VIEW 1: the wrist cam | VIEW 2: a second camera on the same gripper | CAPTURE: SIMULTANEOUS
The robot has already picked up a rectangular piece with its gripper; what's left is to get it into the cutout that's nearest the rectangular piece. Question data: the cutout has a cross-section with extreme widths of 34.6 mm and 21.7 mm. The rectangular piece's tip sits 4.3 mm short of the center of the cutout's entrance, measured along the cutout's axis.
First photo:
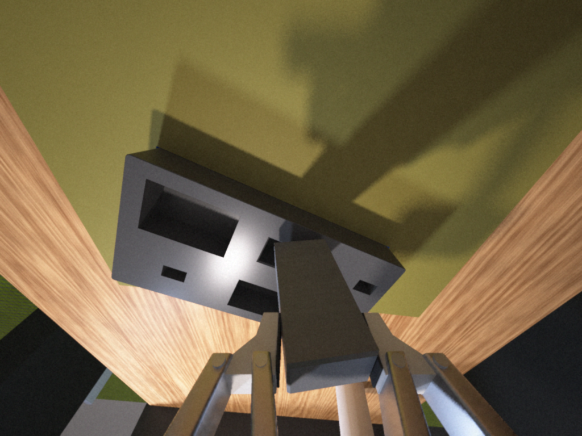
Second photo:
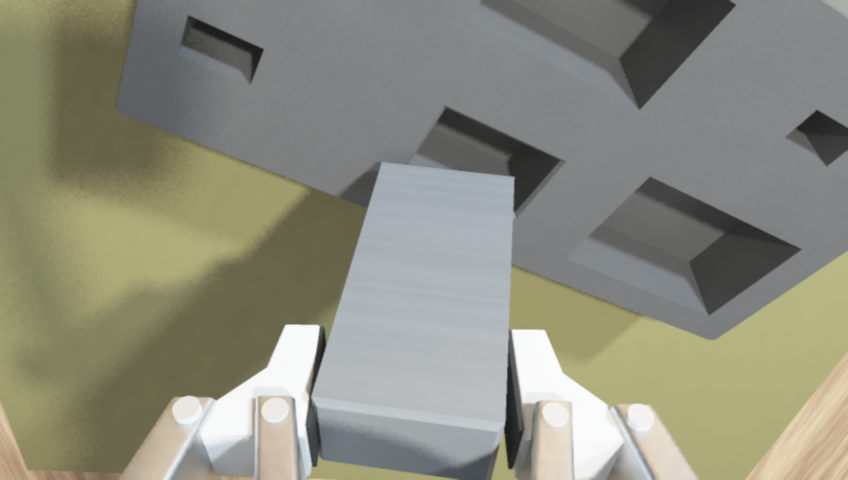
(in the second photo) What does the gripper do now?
Tilt the rectangular piece's rear end 6 degrees right and 4 degrees to the far side, pivoting on its tip. Roll it 25 degrees clockwise, as seen from its rear end. Move the rectangular piece 10.4 mm right and 7.0 mm to the near side. Then push it straight in.
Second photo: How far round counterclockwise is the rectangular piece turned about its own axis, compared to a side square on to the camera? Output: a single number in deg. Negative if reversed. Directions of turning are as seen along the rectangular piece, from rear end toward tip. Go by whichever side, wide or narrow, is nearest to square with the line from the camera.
+3
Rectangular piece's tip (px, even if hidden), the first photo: [299, 252]
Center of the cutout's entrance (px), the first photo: [285, 258]
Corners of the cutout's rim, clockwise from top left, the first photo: [269, 238], [313, 255], [300, 276], [258, 261]
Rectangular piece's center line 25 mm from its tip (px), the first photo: [306, 279]
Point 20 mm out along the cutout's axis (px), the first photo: [285, 277]
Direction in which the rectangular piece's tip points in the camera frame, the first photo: [-0.13, -0.48, 0.87]
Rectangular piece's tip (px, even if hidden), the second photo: [445, 198]
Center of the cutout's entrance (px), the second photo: [482, 166]
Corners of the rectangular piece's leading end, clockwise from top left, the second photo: [387, 163], [509, 177], [499, 231], [386, 218]
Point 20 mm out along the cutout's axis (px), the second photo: [487, 218]
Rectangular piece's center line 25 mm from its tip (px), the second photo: [434, 263]
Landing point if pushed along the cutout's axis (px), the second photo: [445, 188]
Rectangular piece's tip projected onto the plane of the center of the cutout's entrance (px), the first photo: [298, 248]
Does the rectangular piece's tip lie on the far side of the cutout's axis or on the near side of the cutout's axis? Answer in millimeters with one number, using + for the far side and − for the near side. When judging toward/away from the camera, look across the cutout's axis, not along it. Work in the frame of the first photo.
-7.8
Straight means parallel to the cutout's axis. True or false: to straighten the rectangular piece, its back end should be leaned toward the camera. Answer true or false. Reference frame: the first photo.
true
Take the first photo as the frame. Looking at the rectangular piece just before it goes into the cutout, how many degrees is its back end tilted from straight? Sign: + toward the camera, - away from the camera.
-3°
